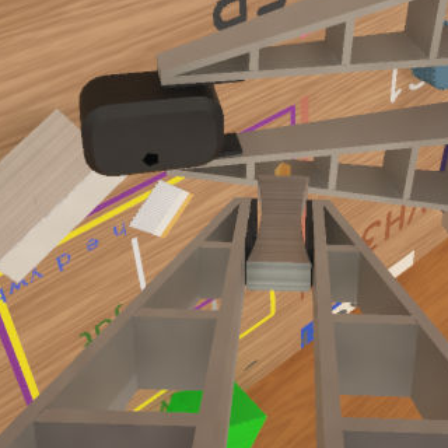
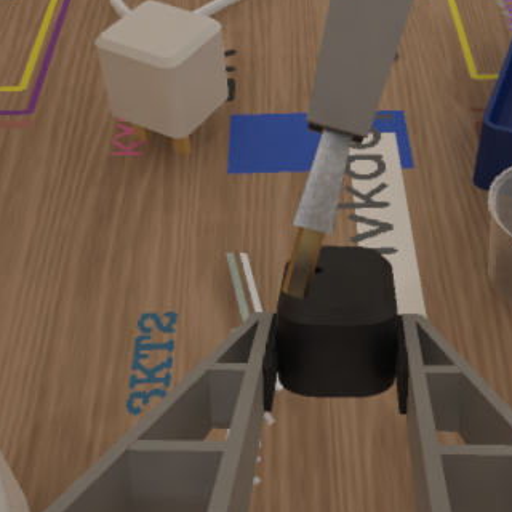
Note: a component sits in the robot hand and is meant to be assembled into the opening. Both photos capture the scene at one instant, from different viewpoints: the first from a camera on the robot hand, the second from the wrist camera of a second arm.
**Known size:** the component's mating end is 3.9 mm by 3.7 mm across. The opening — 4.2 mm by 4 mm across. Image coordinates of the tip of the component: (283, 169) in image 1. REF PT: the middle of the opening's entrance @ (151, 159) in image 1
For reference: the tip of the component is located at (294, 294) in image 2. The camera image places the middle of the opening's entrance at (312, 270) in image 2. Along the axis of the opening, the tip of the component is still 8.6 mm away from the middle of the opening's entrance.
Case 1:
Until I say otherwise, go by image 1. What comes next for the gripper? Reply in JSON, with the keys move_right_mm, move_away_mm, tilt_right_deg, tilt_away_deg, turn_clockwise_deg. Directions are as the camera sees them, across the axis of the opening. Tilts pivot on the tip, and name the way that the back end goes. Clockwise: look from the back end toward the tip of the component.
{"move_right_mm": -29.9, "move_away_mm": -8.5, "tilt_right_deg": 12, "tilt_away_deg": 18, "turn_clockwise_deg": 0}
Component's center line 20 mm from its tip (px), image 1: (281, 206)
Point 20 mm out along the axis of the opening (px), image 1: (161, 213)
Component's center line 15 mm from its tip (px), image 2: (320, 196)
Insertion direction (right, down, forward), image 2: [-0.01, 0.95, 0.32]
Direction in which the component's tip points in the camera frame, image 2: [-0.26, 0.97, 0.03]
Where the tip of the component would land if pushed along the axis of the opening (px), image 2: (295, 347)
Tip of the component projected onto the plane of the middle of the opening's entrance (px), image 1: (275, 149)
